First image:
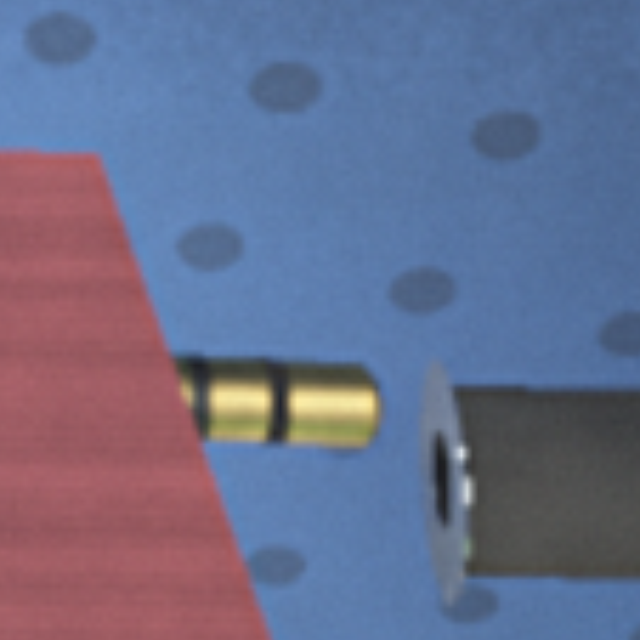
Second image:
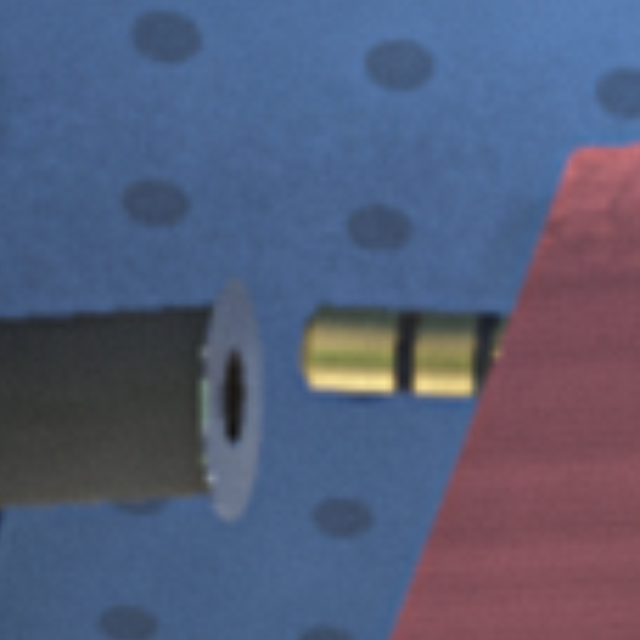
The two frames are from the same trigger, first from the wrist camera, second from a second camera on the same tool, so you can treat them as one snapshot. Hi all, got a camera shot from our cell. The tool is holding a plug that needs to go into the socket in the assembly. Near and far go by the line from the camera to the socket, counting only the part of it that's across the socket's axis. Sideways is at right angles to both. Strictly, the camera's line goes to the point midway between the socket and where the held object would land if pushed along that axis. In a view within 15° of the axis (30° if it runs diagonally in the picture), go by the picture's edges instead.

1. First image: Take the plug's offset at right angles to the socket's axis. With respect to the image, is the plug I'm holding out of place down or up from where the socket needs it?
up
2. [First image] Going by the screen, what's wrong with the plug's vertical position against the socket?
It's high
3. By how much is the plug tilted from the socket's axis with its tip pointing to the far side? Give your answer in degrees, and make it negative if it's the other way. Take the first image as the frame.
7
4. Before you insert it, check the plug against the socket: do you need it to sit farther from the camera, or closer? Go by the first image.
Closer
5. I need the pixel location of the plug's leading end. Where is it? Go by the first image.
[373, 405]
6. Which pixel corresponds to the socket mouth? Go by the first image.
[443, 479]
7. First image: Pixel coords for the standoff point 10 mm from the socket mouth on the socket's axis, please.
[214, 474]
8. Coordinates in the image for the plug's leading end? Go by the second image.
[306, 345]
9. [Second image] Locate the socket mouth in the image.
[233, 397]
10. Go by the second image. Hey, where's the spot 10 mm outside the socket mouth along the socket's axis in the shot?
[460, 383]
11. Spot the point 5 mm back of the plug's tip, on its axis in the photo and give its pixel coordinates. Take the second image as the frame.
[417, 351]
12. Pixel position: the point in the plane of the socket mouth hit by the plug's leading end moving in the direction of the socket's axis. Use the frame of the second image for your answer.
[248, 348]
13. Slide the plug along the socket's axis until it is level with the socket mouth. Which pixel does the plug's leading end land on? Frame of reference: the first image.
[432, 407]
